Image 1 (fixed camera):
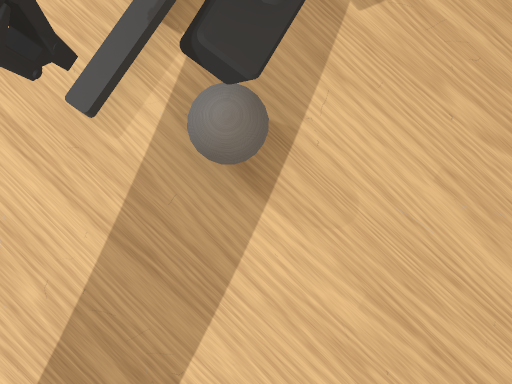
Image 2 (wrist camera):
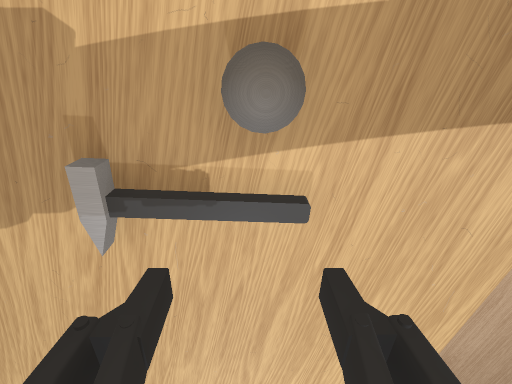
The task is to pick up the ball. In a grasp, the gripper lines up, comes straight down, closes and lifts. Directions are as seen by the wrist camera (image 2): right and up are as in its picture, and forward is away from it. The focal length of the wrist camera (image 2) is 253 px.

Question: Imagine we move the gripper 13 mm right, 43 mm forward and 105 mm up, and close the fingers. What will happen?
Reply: It's held firmly, and lifts cleanly.

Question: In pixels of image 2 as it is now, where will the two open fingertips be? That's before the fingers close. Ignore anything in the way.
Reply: (214, 91) and (323, 93)

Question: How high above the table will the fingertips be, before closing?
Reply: 34 mm

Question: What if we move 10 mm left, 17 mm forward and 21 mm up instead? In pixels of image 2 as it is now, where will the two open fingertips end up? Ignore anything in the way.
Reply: (162, 232) and (293, 232)

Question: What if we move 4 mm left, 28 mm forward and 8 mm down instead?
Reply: (180, 279) and (301, 279)
